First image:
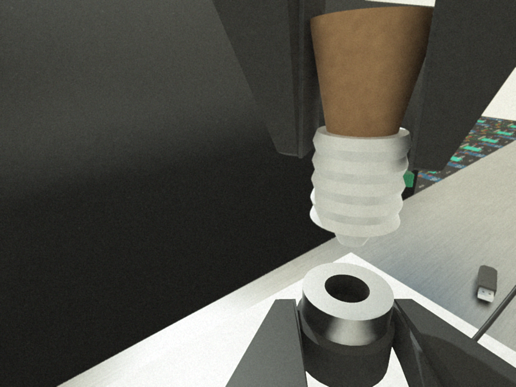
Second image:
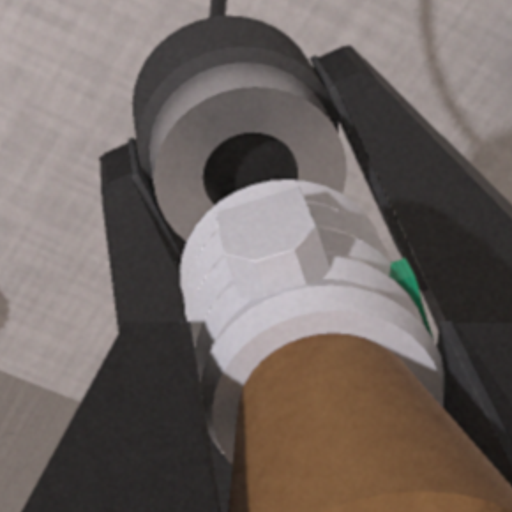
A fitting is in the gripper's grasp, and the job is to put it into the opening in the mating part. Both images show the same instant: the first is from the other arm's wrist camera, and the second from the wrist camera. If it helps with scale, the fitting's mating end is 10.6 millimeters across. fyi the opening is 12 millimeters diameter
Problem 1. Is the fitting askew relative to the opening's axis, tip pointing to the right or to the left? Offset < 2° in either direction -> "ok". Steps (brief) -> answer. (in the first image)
Tip at (351, 240)
50 mm back along its center line: (371, 21)
If it were straight, that would be at (374, 20)
The difference has a component of 3.3 px to the left
At about 5.3 px/mm, that's 3.3 / 5.3 = 0.6 mm
Its tail end leans asin(0.6 / 50) = 1° that way, so its tip points to the right
Answer: ok

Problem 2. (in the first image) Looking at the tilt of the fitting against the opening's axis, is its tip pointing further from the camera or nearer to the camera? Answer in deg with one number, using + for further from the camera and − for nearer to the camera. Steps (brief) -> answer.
Tip at (351, 240)
50 mm back along its center line: (371, 21)
If it were straight, that would be at (374, 20)
The difference has a component of 0.1 px further from the camera
At about 0.6 px/mm, that's 0.1 / 0.6 = 0.2 mm
Its tail end leans asin(0.2 / 50) = 0° that way
Answer: 0
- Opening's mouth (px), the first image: (346, 287)
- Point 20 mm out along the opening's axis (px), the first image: (353, 222)
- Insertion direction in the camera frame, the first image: [0.01, 0.93, 0.37]
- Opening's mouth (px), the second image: (250, 175)
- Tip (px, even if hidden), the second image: (270, 236)
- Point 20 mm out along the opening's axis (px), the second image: (281, 264)
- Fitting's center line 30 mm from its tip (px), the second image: (332, 424)
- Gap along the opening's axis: 14.6 mm
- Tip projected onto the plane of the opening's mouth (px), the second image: (249, 174)
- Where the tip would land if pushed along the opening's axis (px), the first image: (346, 287)
